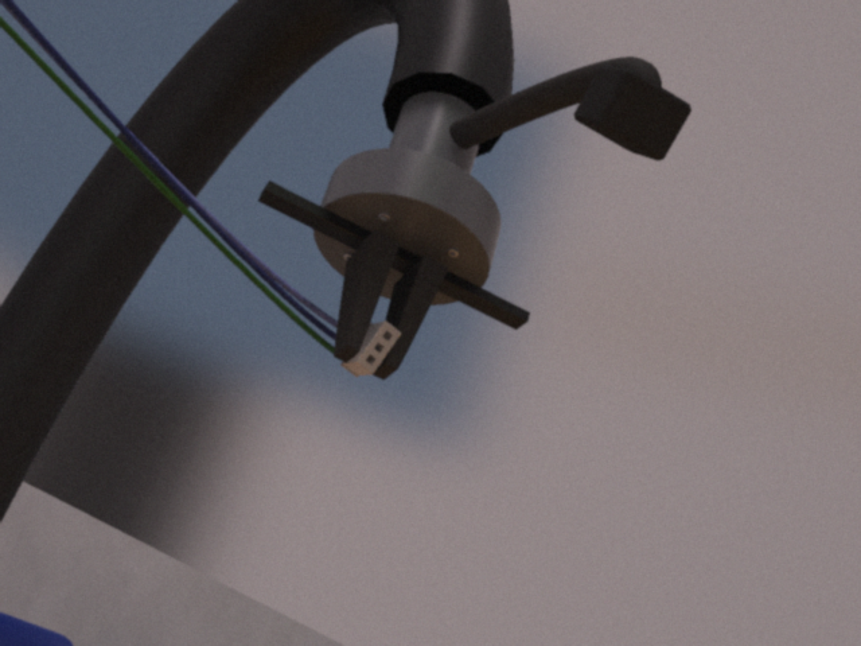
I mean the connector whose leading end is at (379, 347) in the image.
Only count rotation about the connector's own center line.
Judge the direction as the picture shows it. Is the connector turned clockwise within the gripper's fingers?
yes
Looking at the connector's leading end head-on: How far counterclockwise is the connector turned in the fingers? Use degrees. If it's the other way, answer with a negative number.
-12
